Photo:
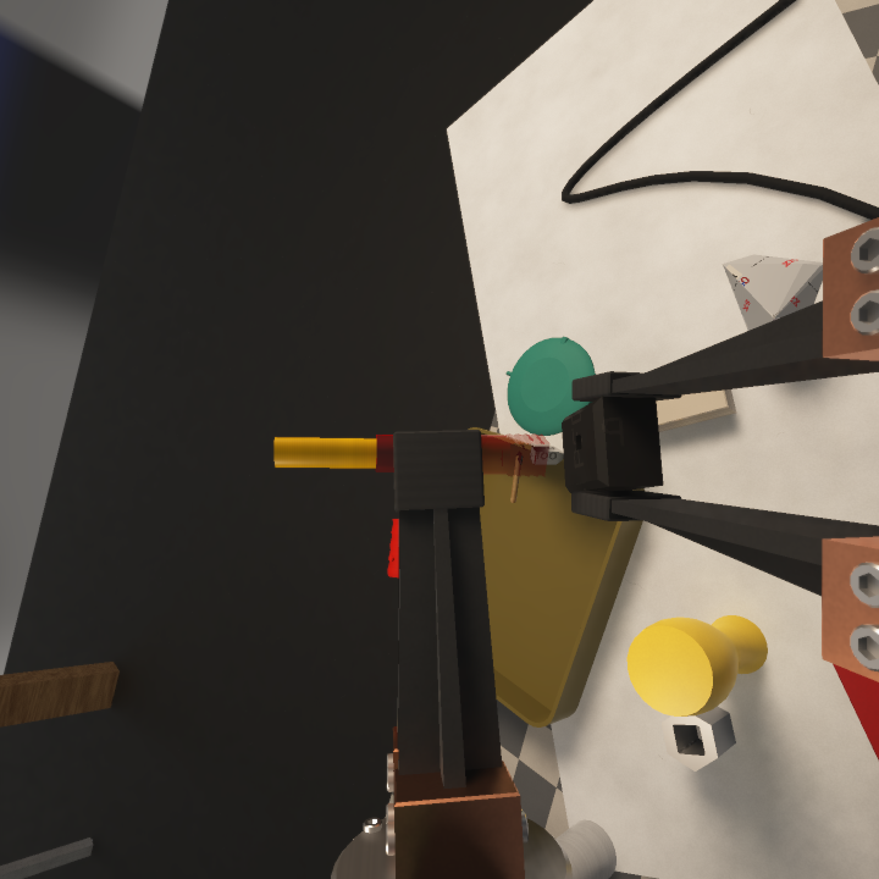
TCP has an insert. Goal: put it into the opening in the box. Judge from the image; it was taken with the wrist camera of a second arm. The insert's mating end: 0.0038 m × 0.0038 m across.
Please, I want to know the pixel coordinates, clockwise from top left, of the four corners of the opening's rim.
(575, 436), (580, 433), (581, 448), (576, 450)
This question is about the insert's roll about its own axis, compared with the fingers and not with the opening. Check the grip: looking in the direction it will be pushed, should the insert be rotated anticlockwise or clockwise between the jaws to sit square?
It should be rotated anticlockwise between the jaws.
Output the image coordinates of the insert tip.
(562, 455)
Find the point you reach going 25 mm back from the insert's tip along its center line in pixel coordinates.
(471, 454)
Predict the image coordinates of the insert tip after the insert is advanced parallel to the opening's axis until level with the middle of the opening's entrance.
(579, 455)
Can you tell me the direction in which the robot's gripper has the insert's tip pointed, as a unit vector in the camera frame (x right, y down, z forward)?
[0.99, 0.01, 0.14]
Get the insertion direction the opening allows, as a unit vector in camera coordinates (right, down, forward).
[0.99, -0.01, 0.11]
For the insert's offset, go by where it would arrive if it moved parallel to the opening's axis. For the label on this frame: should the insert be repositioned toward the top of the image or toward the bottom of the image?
Top
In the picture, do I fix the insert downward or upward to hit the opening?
Fix it upward in the picture.
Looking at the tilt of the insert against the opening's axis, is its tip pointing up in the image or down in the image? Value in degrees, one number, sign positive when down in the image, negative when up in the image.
1
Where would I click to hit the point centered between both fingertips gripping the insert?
(434, 437)
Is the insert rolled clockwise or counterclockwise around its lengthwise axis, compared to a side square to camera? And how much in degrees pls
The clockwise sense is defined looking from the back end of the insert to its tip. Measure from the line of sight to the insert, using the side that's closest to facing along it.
Hard to tell from this view: probably between 60° clockwise and 19° clockwise. A closer look or another angle would help.
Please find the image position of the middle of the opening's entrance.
(578, 442)
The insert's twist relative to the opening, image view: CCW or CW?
CW
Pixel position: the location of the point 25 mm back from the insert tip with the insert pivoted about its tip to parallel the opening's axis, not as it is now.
(470, 456)
